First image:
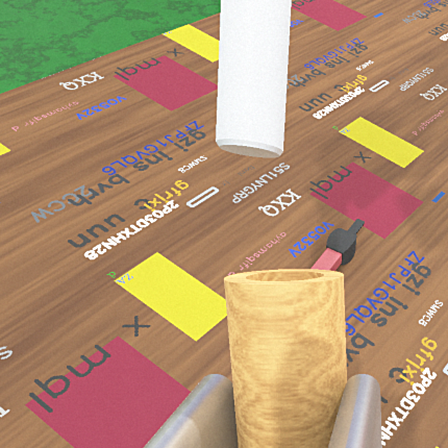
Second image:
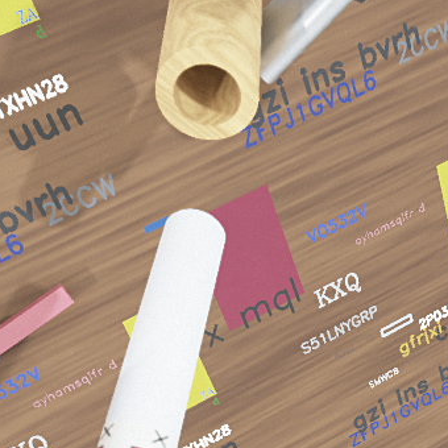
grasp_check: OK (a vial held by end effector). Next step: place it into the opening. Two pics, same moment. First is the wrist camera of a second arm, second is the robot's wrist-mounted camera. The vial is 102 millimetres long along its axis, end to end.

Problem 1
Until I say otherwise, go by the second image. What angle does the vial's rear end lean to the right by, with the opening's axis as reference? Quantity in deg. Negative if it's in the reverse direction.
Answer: -7

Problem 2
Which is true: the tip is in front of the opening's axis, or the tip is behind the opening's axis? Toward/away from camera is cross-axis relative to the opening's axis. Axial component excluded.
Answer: Behind
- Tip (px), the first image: x=250, y=151
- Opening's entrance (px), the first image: x=285, y=275
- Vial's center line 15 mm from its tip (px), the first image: x=253, y=76
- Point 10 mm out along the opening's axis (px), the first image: x=282, y=224
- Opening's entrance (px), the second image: x=207, y=96
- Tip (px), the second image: x=196, y=229
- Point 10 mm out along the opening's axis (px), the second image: x=204, y=126
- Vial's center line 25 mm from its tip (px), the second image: x=171, y=321
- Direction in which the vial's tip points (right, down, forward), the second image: [0.15, -0.86, 0.49]
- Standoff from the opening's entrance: 24.7 mm
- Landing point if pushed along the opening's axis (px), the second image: x=203, y=153
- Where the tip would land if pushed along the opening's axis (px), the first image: x=258, y=268

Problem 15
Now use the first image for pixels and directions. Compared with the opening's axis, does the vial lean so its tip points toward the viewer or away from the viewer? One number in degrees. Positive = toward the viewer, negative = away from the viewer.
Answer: 3
